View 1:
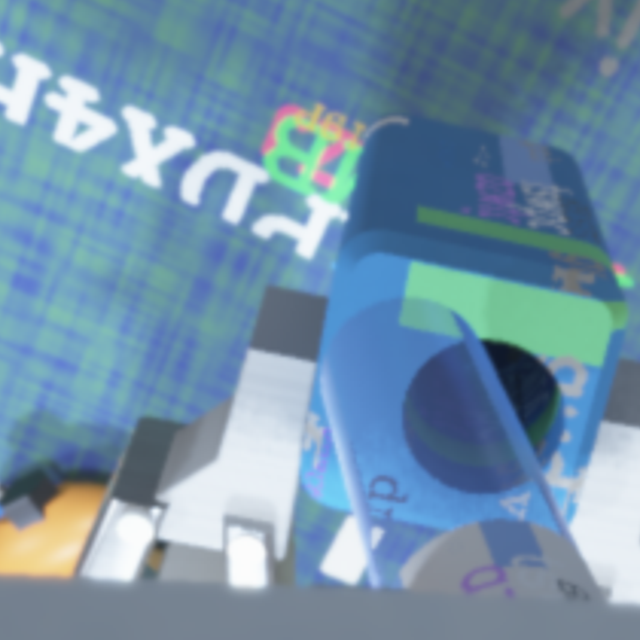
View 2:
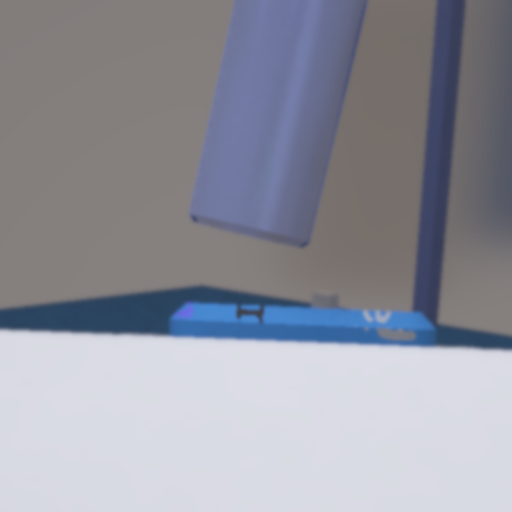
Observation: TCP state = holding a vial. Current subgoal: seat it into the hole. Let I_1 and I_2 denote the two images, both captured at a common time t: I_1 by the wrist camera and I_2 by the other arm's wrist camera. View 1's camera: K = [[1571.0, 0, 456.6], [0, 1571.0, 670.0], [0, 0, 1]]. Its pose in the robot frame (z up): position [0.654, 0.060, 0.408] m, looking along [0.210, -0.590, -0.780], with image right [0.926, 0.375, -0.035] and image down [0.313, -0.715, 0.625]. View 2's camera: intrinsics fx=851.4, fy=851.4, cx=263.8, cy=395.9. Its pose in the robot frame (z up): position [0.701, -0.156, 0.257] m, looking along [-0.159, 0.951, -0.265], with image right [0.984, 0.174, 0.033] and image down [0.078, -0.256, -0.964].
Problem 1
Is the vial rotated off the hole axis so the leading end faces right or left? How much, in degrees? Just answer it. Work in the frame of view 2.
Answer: Left, 11 deg
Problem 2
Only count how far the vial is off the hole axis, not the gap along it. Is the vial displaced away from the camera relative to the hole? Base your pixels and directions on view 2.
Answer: Yes
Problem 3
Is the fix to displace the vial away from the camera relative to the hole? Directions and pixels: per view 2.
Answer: No
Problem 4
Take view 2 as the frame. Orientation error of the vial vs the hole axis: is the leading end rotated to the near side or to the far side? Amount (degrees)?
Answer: Far side, 3 deg
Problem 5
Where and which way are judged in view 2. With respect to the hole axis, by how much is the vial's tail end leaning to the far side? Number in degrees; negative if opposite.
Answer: -3
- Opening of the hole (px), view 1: (483, 418)
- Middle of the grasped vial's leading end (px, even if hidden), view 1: (402, 373)
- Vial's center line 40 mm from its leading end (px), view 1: (467, 548)
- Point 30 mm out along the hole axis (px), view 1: (489, 517)
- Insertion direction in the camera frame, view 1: [-0.01, -0.49, 0.87]
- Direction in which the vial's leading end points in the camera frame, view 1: [-0.18, -0.57, 0.80]
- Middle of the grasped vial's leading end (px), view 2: (248, 235)
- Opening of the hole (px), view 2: (321, 308)
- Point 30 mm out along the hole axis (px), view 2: (331, 100)
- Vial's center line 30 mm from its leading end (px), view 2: (293, 36)
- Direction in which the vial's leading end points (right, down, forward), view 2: [-0.23, 0.96, 0.16]
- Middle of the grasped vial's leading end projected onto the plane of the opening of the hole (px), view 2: (245, 305)
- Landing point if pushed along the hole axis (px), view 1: (404, 343)
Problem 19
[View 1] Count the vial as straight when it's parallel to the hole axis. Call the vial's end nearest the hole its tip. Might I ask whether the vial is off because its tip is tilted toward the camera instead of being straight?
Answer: Yes
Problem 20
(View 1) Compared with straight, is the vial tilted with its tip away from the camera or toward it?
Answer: It's tilted with its tip toward the camera.
